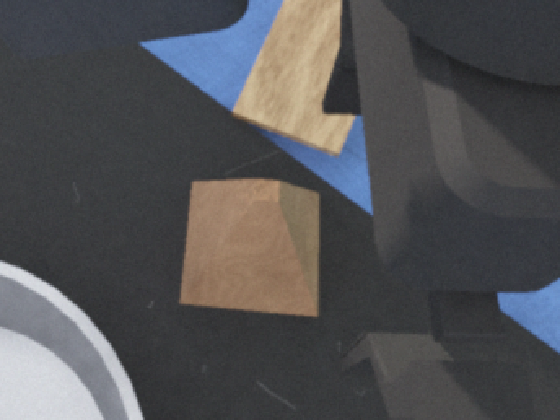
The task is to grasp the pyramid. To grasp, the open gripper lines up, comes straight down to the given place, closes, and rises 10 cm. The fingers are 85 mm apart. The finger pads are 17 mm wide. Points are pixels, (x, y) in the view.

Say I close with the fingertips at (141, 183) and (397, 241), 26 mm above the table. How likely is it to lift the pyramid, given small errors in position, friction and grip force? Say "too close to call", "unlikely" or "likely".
too close to call
